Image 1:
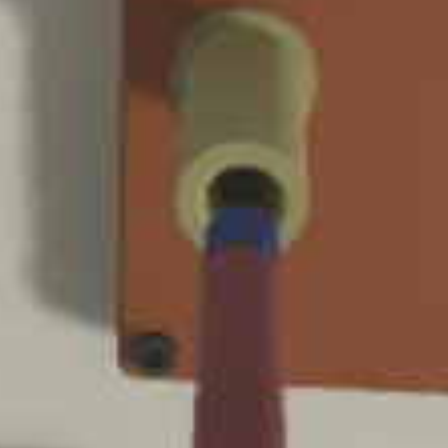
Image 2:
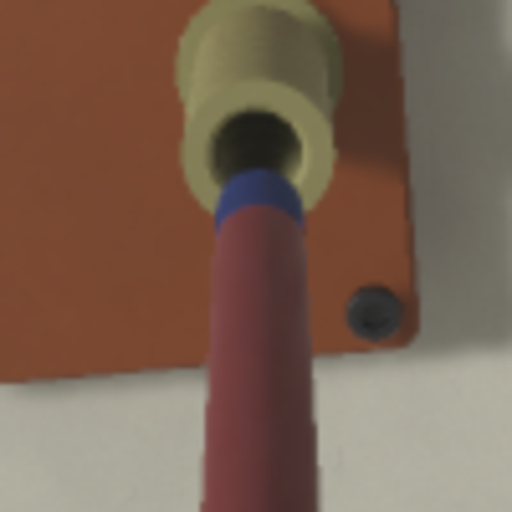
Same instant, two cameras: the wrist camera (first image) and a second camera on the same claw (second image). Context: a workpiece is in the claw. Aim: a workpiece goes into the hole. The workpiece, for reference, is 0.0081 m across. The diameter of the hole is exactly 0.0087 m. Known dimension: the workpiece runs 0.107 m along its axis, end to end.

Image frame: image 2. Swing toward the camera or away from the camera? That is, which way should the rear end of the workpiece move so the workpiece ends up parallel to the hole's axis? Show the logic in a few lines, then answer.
Leading end at [259, 208]
50 mm back along its center line: [260, 439]
If it were straight, that would be at [255, 411]
The difference has a component of 28.5 px away from the camera
At about 12.96 px/mm, that's 28.5 / 12.96 = 2.2 mm
Its rear end leans asin(2.2 / 50) = 3° that way, so its leading end points toward the camera
Answer: Toward
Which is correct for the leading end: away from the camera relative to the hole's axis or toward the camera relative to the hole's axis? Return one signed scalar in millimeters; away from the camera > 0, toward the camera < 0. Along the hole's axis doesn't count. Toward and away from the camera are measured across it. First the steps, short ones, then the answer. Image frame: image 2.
Image 2: leading end at [259, 208], hole at [258, 155]
Image 1: leading end at [242, 236], hole at [242, 203]
Let g be the gap along the axis, d the offset away from image 2's camera, and s the offset to the right in image 2
s ≈ 0.3 mm
In image 2 it looks 4.8 mm out along the axis: 0.26 g + 0.97 d = 4.8
In image 1 it looks 3.4 mm out along the axis: 0.44 g - 0.89 d - 0.15 s = 3.4
Solving: g = 11.6 mm, d = 1.8 mm
Answer: 1.8
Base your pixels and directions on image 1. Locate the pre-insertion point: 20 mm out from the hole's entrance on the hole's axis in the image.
[241, 290]
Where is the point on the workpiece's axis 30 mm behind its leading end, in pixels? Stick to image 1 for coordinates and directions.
[240, 374]
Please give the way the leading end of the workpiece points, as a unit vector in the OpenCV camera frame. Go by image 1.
[-0.01, -0.59, 0.81]
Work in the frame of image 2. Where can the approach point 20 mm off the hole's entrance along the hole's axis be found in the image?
[256, 215]
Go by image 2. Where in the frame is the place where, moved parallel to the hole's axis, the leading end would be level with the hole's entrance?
[260, 173]
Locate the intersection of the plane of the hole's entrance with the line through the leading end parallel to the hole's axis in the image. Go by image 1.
[242, 188]
